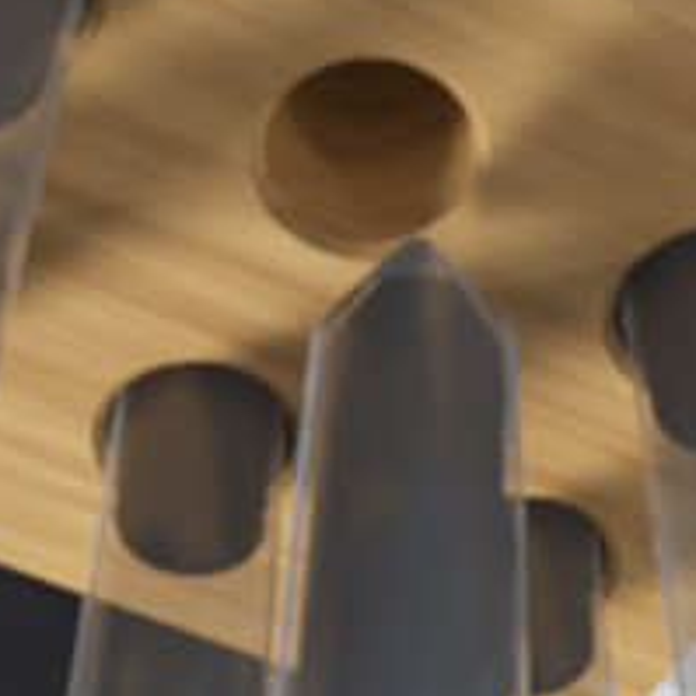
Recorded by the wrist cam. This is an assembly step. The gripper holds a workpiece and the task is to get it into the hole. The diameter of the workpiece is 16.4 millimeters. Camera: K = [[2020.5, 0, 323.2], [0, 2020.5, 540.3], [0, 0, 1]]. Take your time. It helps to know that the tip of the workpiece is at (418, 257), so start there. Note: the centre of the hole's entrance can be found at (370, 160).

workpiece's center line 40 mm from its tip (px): (405, 578)
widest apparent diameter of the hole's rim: 215 px
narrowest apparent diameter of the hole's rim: 185 px
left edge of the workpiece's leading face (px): (394, 257)
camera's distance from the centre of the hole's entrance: 17.1 cm
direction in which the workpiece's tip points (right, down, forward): [0.06, -0.66, 0.75]
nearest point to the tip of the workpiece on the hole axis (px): (369, 193)
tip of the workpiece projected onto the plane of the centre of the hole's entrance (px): (418, 224)

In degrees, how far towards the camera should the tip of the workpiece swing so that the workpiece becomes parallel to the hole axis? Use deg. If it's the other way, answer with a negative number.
1

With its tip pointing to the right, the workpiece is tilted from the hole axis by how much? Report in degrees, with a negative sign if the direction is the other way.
2

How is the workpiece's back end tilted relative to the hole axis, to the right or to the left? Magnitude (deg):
left, 2°

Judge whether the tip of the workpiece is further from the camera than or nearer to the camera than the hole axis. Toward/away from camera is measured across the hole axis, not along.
further

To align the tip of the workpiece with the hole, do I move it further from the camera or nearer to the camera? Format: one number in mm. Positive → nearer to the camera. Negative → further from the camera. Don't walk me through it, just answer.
6.3

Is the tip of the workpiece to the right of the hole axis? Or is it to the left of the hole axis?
right

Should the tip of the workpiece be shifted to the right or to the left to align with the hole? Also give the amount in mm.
left, 4.0 mm
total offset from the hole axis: 7.5 mm
